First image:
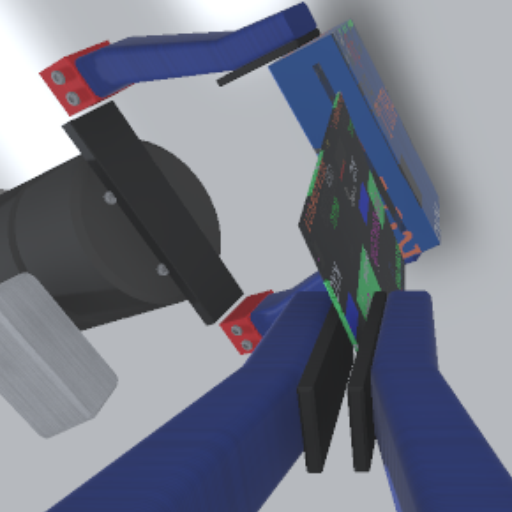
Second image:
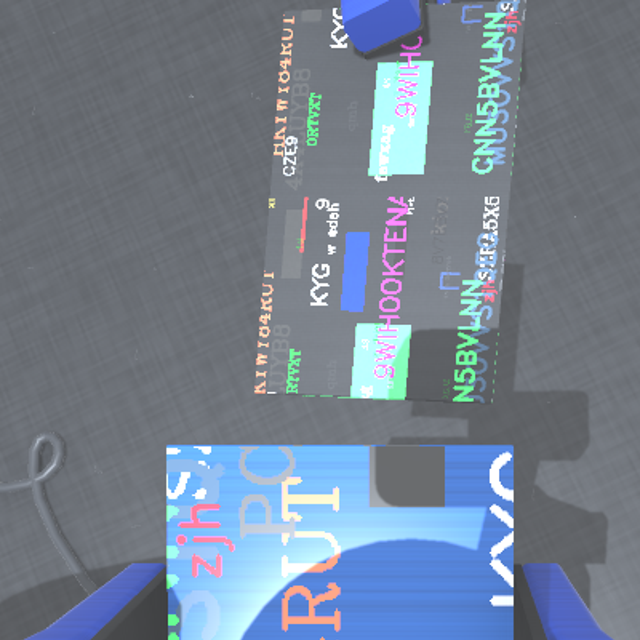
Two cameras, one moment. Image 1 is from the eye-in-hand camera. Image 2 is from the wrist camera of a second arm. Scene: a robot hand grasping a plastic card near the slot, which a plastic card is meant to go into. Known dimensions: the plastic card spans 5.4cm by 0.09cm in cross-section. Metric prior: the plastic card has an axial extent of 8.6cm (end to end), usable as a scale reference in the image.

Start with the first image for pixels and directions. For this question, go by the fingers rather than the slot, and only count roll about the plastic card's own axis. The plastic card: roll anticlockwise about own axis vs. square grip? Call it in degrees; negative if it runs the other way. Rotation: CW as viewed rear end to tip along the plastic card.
16

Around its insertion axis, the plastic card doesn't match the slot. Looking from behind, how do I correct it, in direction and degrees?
Counter-clockwise by 8°

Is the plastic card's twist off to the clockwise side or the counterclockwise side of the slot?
clockwise

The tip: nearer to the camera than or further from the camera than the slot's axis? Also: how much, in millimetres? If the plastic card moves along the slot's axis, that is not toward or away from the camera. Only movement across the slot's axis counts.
4 mm further

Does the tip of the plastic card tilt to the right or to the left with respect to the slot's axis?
left

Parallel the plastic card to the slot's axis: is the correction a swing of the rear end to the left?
yes

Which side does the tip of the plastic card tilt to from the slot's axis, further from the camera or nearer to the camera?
nearer
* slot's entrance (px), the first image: [362, 152]
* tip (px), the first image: [373, 183]
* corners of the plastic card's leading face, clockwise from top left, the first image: [339, 97], [342, 96], [403, 258], [400, 259]
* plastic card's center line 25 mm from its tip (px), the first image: [370, 218]
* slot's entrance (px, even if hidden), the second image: [339, 455]
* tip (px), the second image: [370, 398]
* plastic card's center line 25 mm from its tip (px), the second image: [379, 285]
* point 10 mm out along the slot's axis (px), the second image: [339, 409]
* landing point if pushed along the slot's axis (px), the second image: [370, 456]
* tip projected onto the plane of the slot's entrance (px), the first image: [376, 171]

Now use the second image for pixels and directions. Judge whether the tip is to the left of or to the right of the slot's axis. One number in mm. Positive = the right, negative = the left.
7

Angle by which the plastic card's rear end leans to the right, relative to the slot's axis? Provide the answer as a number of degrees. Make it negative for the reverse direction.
5

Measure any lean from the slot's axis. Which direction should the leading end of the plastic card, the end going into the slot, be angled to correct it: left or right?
right
